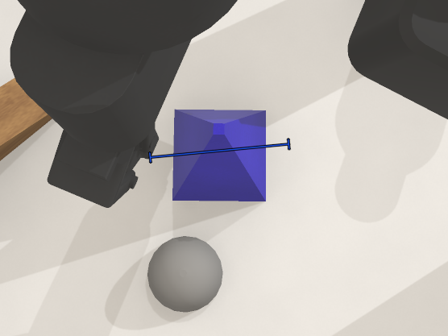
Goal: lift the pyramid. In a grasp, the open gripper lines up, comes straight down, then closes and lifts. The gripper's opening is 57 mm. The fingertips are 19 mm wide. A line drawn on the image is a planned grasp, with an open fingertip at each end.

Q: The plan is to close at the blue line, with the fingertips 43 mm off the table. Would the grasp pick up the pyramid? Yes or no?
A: Yes
